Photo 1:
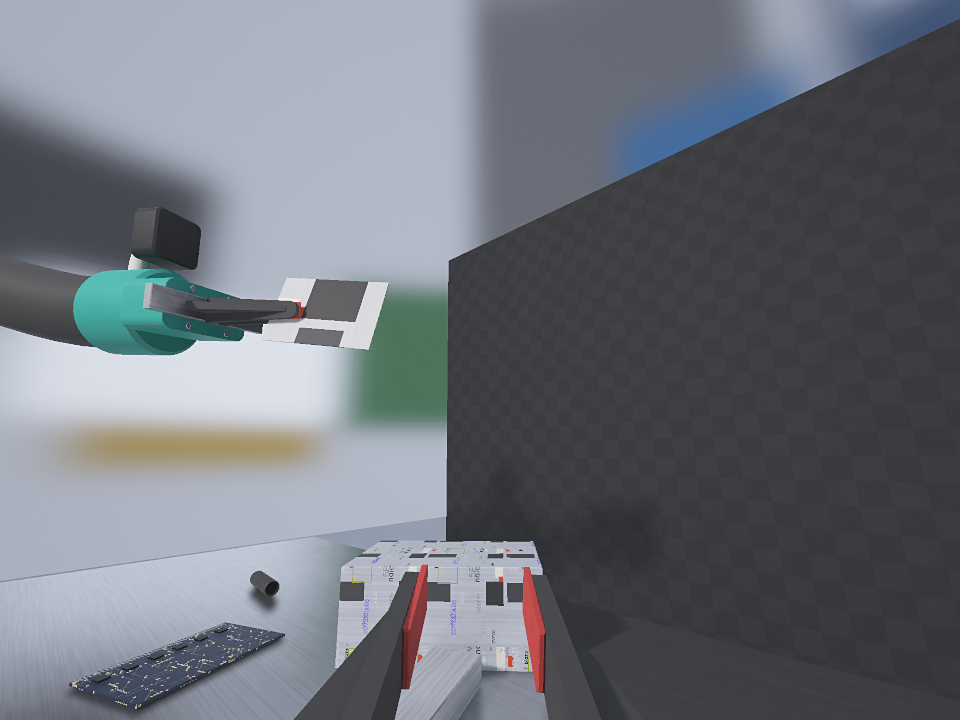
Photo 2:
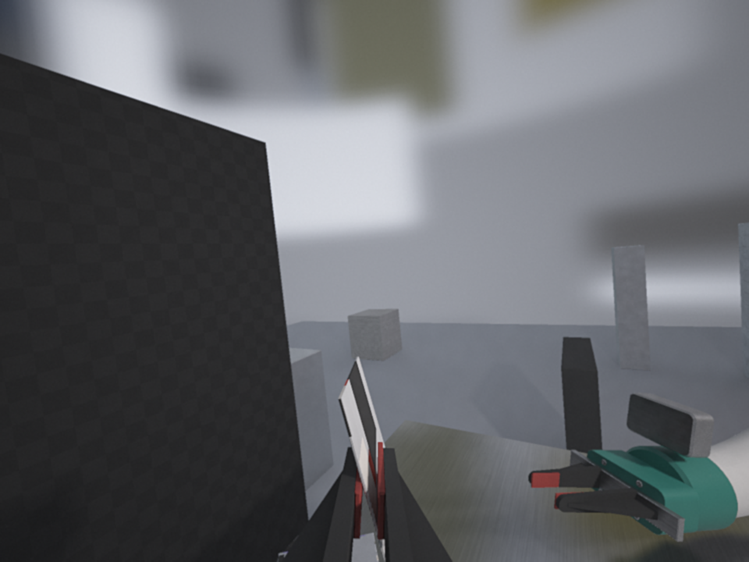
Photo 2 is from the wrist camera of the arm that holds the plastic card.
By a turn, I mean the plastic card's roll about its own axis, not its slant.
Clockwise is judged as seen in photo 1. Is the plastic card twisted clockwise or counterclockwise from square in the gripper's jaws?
clockwise
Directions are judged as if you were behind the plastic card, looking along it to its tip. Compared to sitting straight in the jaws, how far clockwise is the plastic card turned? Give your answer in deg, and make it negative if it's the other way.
-18
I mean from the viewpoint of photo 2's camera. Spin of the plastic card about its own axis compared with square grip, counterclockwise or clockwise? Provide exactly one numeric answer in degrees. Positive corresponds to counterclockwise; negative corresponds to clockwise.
18
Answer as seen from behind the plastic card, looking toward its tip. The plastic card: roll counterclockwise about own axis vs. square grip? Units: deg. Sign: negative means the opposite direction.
18
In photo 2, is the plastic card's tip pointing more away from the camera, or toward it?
away
